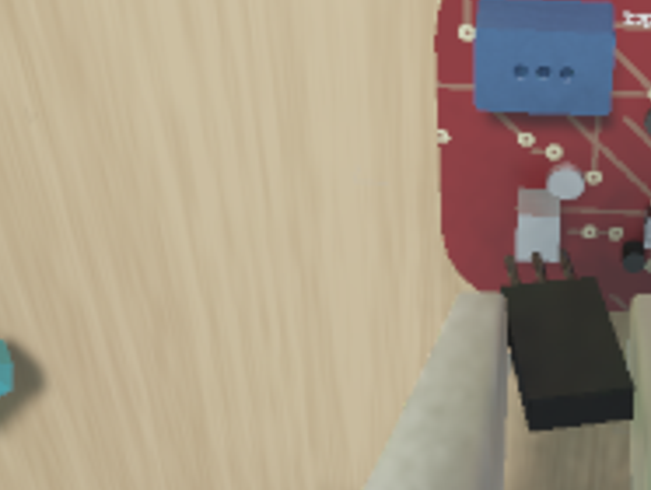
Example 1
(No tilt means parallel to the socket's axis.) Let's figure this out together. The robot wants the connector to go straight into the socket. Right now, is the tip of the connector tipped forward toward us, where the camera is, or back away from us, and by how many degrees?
Back away from us, 4.3 degrees.

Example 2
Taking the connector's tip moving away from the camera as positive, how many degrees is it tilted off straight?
4.3°

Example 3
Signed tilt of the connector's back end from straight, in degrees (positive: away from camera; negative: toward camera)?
-4.3°

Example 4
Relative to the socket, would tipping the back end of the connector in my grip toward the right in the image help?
No

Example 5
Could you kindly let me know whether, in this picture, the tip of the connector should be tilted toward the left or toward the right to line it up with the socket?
The tip should be tilted toward the right.

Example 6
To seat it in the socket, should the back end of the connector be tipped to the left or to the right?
left

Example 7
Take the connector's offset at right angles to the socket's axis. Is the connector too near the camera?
No

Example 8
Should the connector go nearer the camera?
Yes

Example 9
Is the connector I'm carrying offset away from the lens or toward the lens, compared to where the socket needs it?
It's offset away from the lens.
